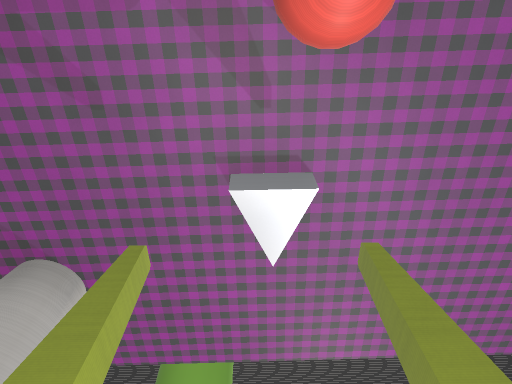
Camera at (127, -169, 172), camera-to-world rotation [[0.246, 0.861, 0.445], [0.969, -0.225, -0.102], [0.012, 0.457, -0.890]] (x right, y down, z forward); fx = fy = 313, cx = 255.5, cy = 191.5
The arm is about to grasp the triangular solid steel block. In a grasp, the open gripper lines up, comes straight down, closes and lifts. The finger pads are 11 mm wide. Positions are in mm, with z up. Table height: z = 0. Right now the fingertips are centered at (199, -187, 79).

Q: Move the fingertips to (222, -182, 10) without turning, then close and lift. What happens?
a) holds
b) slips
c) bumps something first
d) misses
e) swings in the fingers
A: a
